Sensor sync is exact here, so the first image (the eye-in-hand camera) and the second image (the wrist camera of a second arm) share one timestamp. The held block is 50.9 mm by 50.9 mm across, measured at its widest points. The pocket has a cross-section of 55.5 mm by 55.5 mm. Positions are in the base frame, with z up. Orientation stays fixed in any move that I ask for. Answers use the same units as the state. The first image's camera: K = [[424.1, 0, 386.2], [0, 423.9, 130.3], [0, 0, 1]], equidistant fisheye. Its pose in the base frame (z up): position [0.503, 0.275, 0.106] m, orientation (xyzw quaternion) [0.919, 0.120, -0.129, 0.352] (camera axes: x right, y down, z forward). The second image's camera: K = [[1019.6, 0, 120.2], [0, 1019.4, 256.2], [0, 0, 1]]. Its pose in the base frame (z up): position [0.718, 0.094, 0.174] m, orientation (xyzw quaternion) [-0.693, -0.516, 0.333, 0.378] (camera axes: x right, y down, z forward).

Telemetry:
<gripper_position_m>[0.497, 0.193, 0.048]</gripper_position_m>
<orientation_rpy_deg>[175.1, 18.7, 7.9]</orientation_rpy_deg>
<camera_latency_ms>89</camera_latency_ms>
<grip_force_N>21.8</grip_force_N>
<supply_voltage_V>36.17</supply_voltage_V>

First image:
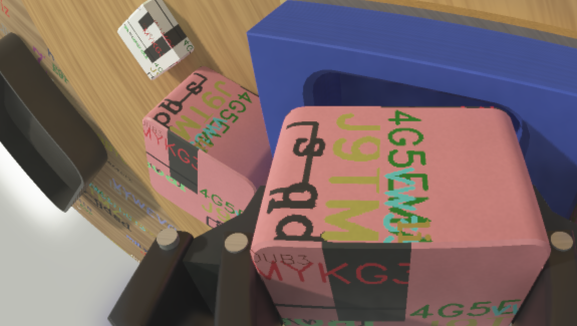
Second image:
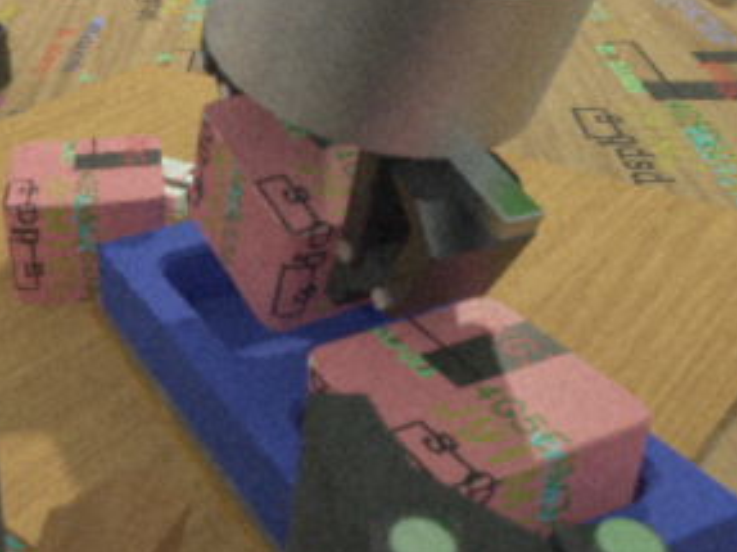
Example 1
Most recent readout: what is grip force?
21.8 N

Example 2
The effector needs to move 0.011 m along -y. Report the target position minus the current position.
[0.000, -0.011, 0.000]
